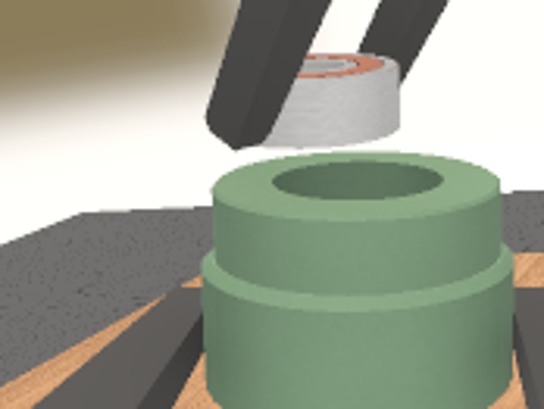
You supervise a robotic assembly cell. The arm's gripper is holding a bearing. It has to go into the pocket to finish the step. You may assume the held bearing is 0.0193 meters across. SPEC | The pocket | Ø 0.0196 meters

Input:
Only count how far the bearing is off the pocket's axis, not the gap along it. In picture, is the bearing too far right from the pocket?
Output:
No
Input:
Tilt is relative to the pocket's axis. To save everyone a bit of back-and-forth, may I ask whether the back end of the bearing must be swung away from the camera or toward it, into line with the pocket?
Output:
Away
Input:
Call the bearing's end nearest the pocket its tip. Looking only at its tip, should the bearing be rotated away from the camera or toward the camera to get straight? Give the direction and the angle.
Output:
Toward the camera, 2°
